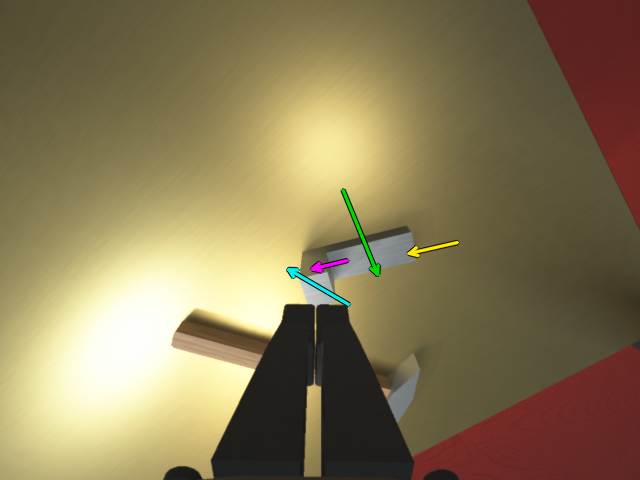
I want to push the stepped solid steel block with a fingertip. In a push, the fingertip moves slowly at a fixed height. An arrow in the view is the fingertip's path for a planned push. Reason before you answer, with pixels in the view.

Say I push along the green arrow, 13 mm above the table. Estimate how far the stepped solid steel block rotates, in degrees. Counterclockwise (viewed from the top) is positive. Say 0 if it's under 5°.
Center of mass: (345, 263)
Path: (343, 190) to (377, 274)
Looking along the push, its line passes 23 mm left of the center of mass.
Pushing on the left turns it clockwise.
Answer: -51
